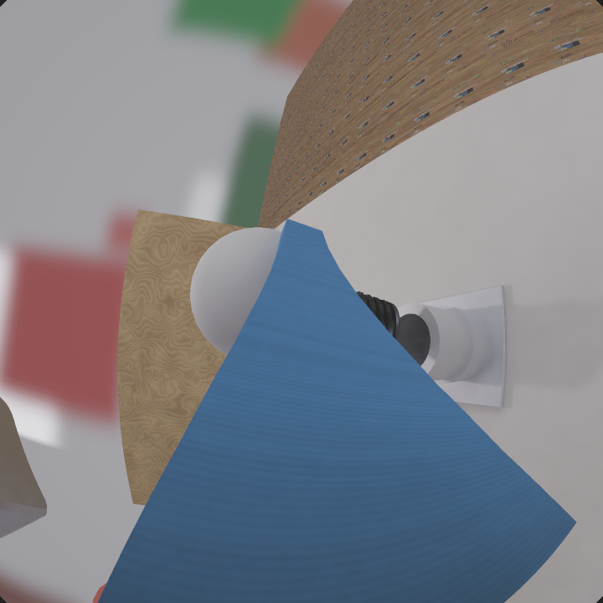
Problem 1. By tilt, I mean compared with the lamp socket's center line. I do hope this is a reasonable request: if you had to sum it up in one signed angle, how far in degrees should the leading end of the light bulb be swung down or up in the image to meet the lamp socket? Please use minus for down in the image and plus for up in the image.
+8°
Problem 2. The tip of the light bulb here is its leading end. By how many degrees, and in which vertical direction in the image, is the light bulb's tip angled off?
8° down
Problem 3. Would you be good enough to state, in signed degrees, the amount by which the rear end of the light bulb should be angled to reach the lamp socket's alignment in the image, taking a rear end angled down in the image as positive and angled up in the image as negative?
+8°
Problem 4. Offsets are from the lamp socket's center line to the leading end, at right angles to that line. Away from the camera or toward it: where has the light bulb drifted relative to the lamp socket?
Away from it
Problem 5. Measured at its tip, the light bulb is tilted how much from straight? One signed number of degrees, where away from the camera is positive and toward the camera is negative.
-7°
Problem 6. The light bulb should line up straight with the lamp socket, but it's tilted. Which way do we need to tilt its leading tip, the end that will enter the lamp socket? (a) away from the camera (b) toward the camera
a
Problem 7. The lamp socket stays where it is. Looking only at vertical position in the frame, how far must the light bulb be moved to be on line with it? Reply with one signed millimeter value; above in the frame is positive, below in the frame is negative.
-5 mm
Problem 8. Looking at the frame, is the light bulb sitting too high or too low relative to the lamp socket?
Too high
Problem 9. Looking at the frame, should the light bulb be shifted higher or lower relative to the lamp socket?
Lower
